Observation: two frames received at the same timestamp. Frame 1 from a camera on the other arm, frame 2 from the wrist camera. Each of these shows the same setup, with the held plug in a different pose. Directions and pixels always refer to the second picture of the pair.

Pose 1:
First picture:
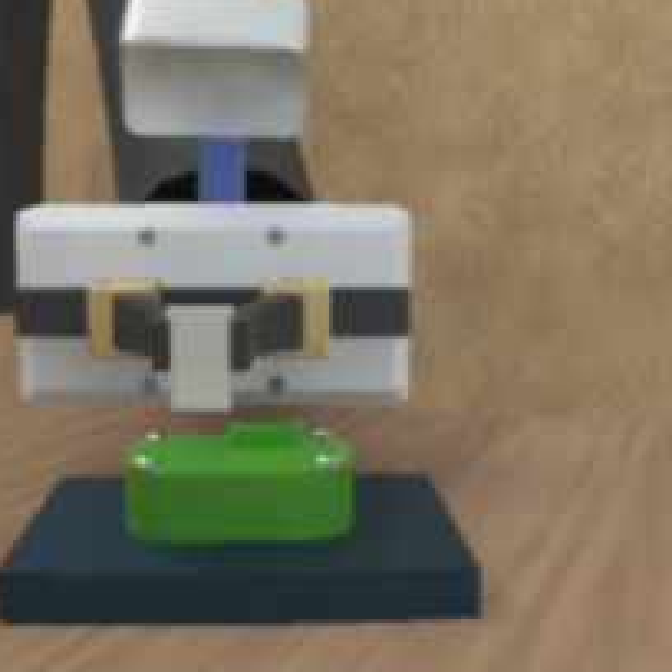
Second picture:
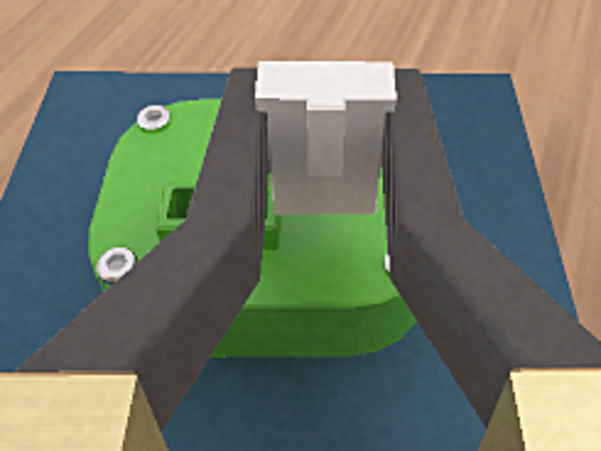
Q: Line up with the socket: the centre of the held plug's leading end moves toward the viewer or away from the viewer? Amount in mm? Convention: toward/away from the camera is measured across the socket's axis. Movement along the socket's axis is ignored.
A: Away, 3.3 mm
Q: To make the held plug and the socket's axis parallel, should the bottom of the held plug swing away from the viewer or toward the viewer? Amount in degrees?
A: Toward, 2°
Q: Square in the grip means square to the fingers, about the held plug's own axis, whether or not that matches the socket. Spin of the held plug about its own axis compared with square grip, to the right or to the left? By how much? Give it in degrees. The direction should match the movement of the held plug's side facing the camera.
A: 0°
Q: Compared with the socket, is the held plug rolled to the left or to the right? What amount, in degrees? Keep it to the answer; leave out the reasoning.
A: 0°
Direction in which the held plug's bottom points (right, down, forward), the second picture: [-0.02, 0.68, 0.73]

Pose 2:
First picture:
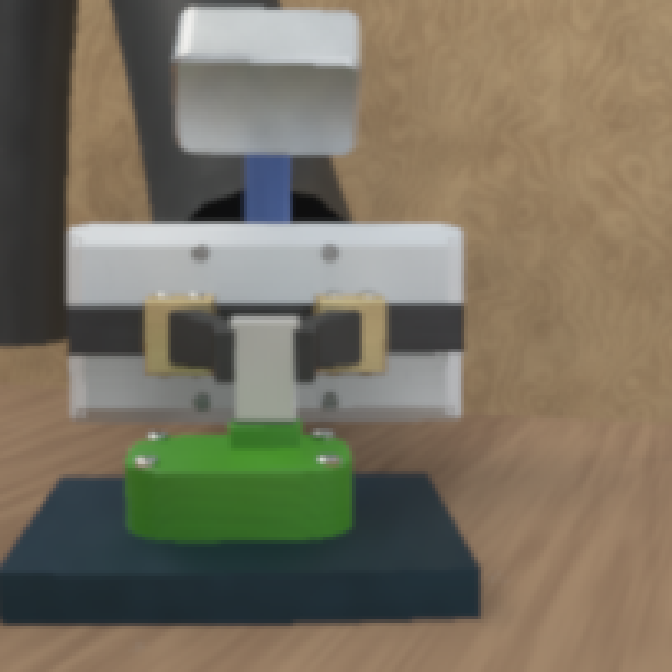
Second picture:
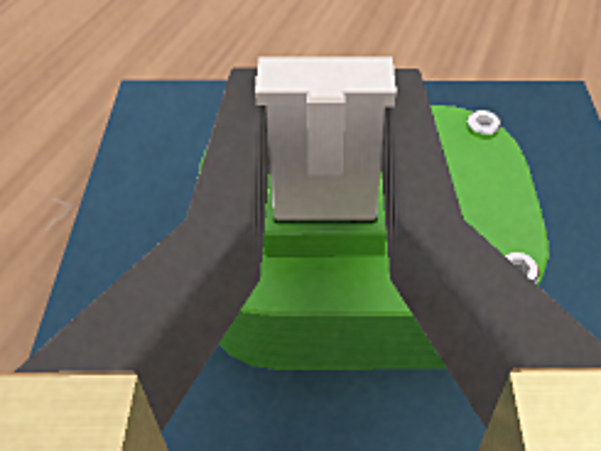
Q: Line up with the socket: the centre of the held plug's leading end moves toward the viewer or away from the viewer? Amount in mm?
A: 0.0 mm
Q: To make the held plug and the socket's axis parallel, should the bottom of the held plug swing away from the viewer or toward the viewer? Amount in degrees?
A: 0°
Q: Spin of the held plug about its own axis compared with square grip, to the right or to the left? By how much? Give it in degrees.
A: 0°
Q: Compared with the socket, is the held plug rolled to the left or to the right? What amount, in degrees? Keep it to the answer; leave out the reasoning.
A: 0°
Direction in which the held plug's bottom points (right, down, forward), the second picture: [-0.02, 0.73, 0.68]

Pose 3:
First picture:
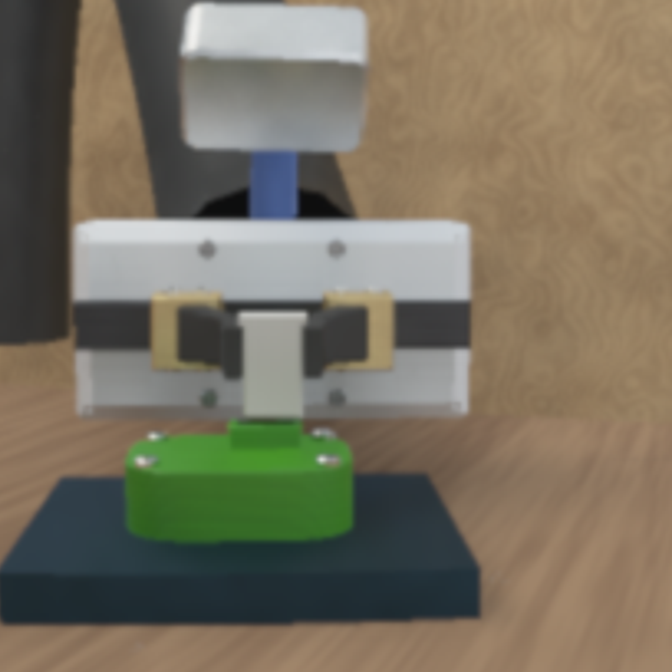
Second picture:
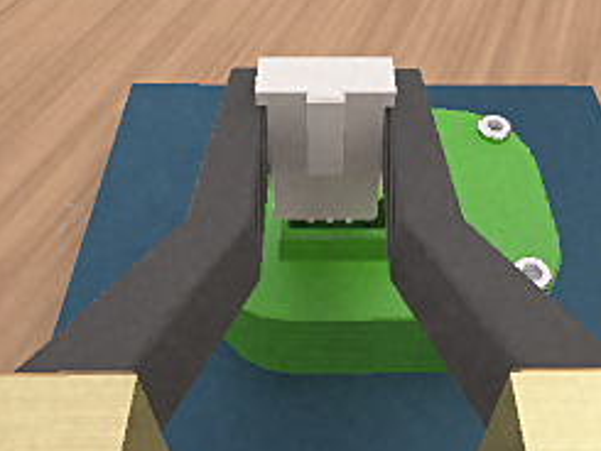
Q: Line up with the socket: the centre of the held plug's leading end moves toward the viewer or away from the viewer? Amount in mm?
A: 0.0 mm
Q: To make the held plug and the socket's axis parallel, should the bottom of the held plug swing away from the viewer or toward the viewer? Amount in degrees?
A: 0°
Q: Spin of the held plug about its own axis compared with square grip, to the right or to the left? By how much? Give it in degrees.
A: 0°
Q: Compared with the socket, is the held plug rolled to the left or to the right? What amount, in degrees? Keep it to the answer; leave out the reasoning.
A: 0°
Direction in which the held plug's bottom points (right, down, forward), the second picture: [-0.02, 0.73, 0.68]

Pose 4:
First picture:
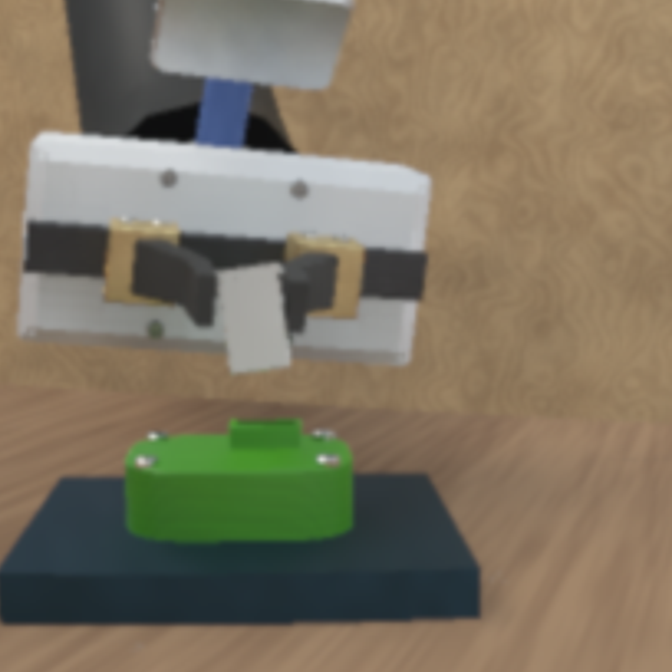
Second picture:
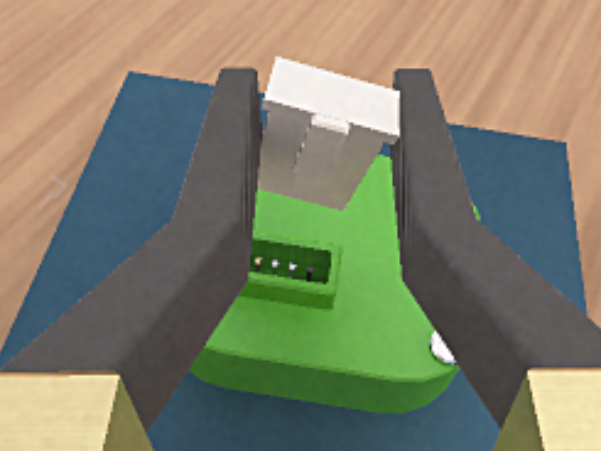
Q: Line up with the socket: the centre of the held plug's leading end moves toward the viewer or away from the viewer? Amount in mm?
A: Toward, 5.0 mm
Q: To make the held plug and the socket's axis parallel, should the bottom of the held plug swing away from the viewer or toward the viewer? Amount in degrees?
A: Toward, 8°
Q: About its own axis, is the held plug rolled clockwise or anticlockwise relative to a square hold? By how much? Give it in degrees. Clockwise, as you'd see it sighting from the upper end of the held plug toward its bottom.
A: Clockwise, 11°
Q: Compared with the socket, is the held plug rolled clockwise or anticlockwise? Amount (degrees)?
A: Clockwise, 2°
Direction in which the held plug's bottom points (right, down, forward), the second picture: [-0.23, 0.52, 0.82]

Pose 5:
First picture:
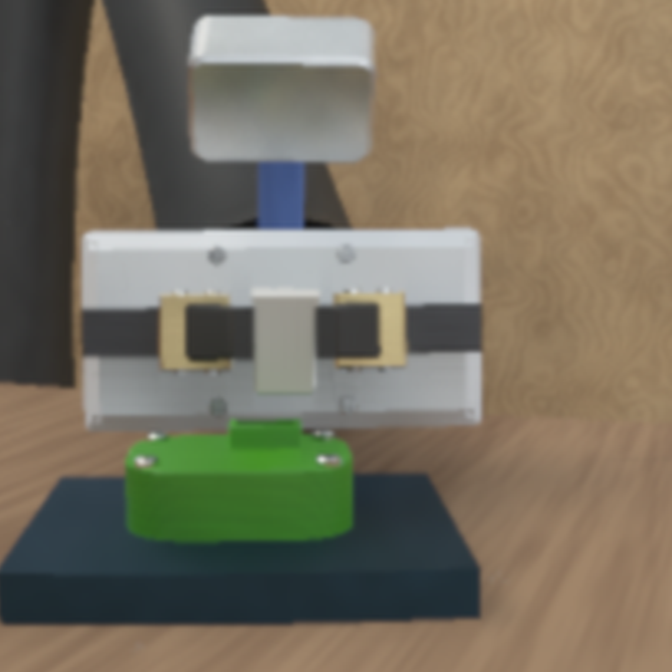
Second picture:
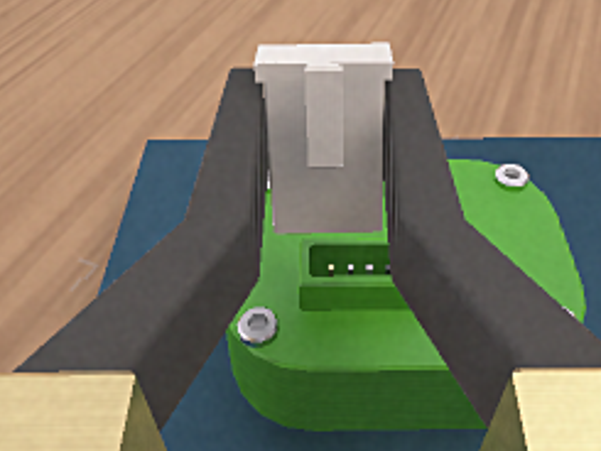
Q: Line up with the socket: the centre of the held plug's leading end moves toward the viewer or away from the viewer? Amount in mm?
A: Away, 0.3 mm
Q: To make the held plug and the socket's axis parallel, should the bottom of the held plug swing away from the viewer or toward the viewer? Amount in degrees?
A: Away, 12°
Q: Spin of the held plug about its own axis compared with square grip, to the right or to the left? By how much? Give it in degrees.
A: 0°
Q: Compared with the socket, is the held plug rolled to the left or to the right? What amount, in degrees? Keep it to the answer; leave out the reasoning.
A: 0°
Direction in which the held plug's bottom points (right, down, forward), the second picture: [0.01, 0.90, 0.43]

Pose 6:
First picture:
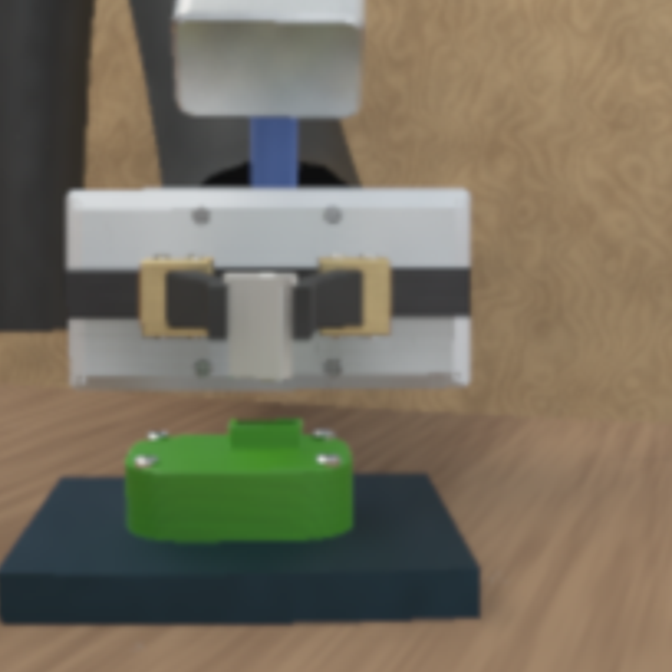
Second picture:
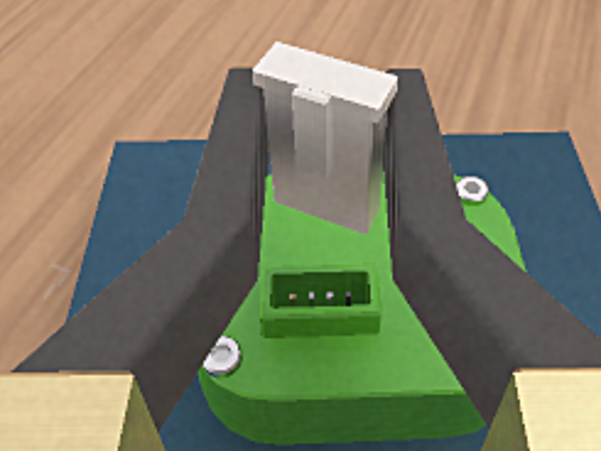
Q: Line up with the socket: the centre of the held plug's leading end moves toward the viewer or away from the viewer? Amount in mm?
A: Toward, 5.6 mm
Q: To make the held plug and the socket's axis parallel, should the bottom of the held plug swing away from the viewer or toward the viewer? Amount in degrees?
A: 0°
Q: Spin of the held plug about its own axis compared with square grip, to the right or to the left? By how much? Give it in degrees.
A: Left, 25°
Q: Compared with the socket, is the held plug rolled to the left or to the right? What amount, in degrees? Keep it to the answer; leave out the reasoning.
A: Left, 26°
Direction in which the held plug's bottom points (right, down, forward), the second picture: [-0.01, 0.73, 0.68]
